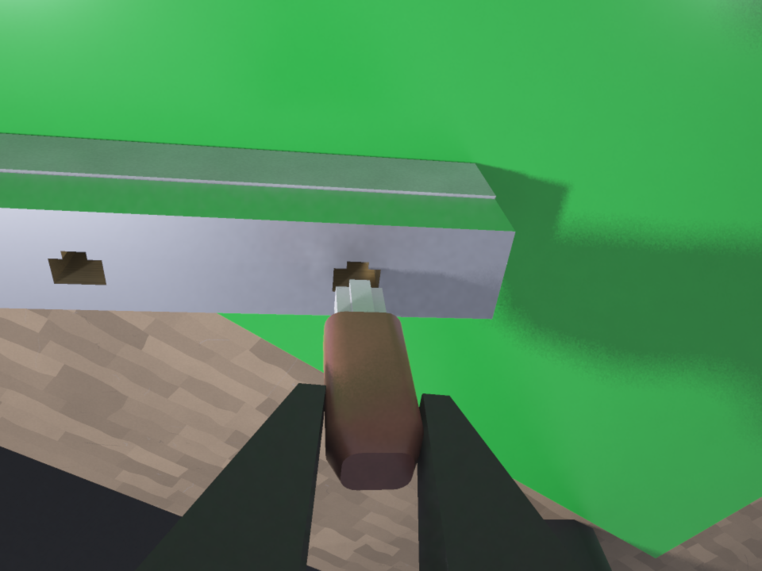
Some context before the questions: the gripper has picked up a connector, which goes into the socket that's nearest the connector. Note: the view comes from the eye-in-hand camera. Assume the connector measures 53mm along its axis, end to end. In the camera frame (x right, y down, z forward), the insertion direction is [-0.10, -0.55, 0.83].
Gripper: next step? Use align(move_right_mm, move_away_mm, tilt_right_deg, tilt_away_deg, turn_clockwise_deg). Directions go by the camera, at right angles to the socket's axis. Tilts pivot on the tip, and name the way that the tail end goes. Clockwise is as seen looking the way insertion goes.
align(0.1, -0.2, 0, 0, 0)
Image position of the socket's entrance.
(356, 280)
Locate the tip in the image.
(357, 297)
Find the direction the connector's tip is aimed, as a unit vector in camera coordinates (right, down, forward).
[-0.10, -0.55, 0.83]
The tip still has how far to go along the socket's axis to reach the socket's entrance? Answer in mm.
7.4 mm
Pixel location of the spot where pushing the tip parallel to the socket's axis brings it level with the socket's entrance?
(356, 281)
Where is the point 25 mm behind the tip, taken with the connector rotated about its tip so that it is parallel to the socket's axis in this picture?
(365, 363)
